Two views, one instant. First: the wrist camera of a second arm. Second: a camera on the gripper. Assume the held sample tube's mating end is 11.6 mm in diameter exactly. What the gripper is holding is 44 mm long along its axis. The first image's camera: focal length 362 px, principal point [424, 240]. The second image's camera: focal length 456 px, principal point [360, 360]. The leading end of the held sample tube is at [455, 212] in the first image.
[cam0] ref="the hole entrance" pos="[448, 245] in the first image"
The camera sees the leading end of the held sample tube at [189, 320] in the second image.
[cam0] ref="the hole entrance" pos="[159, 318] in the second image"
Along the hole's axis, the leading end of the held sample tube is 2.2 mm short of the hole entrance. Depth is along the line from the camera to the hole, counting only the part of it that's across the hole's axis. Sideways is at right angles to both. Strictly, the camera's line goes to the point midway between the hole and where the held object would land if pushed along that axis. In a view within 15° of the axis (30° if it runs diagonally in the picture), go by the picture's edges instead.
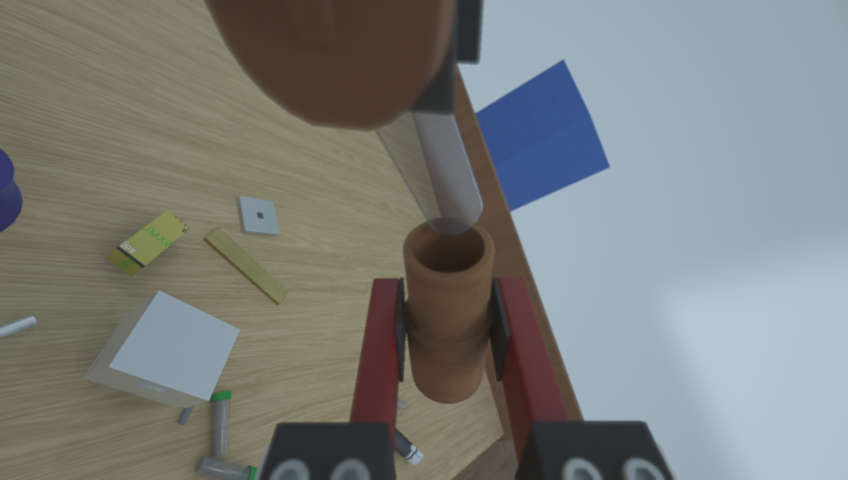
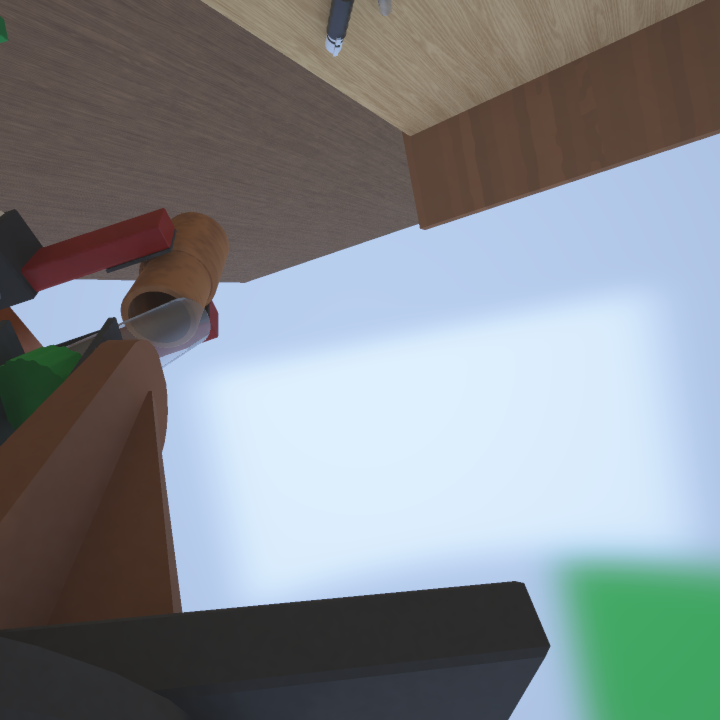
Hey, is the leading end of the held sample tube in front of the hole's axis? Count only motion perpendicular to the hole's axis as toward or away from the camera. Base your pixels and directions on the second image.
Yes
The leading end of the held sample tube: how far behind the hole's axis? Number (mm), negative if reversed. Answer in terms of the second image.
-3.9
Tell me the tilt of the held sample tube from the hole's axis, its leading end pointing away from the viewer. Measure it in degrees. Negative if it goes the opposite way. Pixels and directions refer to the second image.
3
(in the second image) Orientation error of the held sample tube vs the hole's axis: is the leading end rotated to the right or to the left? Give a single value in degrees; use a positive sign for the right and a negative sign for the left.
21
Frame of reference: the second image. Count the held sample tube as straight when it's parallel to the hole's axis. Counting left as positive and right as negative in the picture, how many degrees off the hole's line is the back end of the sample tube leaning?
21°
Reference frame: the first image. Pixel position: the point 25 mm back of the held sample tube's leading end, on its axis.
[411, 116]
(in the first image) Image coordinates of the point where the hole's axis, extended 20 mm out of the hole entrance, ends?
[449, 153]
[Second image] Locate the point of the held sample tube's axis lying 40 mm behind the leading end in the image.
[57, 392]
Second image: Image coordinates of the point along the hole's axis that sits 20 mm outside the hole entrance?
[135, 366]
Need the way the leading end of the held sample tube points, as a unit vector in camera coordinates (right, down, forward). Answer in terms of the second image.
[0.18, -0.36, 0.92]
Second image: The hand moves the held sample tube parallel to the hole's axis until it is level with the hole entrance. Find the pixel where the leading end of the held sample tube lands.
[191, 316]
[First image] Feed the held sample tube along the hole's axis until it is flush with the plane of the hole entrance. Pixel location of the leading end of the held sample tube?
[455, 220]
